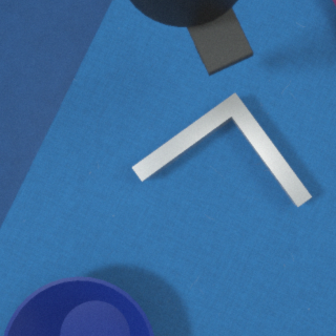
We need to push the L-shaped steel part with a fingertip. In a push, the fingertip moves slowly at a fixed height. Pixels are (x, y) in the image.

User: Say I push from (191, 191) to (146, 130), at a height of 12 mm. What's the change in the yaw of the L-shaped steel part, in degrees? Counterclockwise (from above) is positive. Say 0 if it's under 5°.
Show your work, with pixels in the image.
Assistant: In the image, it goes mostly up.
The center of mass is at (227, 146).
The push's line passes left of the center of mass.
Pushing up, left of the center of mass, turns it clockwise.
Answer: -29
